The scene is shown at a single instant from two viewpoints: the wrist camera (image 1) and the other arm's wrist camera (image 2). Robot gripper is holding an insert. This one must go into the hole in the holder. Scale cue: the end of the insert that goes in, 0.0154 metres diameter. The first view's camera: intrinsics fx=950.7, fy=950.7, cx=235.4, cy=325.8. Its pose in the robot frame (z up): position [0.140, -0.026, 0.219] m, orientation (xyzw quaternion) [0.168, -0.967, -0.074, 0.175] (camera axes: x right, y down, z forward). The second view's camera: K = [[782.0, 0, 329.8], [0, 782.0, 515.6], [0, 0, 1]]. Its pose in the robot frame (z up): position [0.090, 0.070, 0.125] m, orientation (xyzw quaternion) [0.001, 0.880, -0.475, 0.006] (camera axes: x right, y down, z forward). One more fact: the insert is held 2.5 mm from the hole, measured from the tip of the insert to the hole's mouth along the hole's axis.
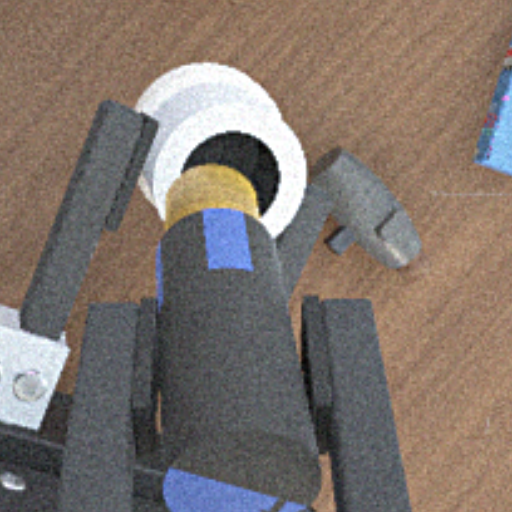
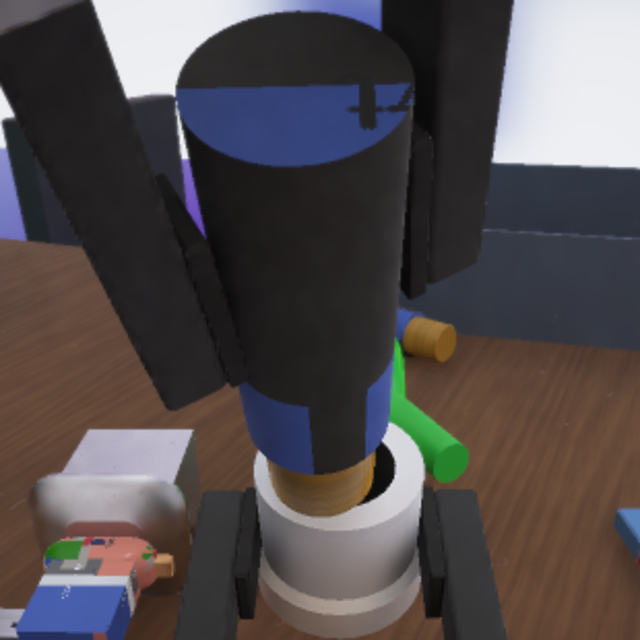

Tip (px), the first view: (210, 203)
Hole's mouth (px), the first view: (230, 181)
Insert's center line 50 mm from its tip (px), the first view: (235, 416)
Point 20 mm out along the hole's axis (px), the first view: (258, 222)
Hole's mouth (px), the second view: (339, 466)
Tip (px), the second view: (321, 473)
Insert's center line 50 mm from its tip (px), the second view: (303, 201)
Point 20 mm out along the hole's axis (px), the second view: (338, 360)
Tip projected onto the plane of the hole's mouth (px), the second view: (322, 485)
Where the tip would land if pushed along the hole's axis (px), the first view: (207, 198)
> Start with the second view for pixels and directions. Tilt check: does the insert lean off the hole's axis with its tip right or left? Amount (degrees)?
Right, 0.9°
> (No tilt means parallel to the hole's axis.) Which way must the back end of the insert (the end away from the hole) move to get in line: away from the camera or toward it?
Away from the camera
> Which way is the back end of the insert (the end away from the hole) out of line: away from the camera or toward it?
Toward it
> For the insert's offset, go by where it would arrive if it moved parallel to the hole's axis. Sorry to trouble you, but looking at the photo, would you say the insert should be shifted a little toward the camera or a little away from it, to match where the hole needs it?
away
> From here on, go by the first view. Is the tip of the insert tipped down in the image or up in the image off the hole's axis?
Up
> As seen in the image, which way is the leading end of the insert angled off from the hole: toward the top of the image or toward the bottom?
top
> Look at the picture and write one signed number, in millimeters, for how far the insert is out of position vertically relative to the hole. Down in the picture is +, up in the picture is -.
+3 mm
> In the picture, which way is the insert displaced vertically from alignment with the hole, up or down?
Down
